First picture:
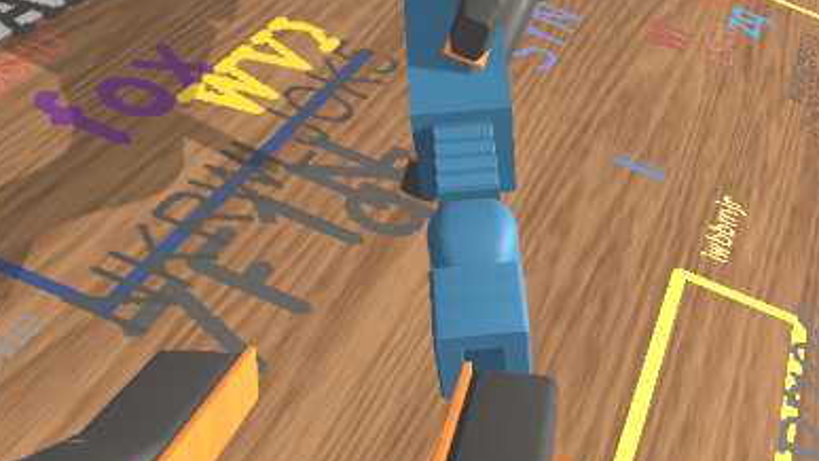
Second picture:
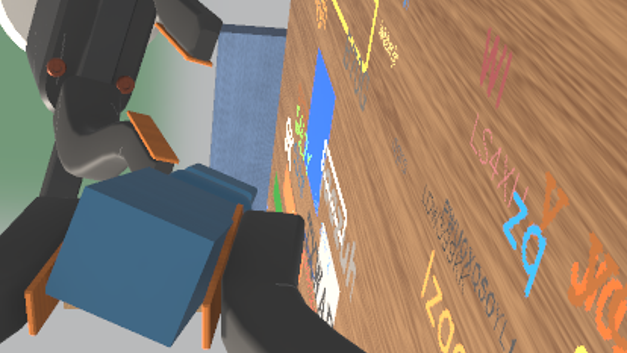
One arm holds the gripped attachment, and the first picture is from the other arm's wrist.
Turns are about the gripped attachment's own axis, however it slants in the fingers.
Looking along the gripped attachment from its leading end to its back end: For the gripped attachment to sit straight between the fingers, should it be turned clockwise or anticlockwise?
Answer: clockwise
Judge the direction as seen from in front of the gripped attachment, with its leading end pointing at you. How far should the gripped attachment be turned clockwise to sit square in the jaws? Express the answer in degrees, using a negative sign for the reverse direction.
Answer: 19
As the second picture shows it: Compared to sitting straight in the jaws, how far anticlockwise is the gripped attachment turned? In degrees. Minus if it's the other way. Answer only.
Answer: -19
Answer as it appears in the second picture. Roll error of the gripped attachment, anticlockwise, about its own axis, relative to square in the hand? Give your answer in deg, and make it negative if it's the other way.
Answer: -19
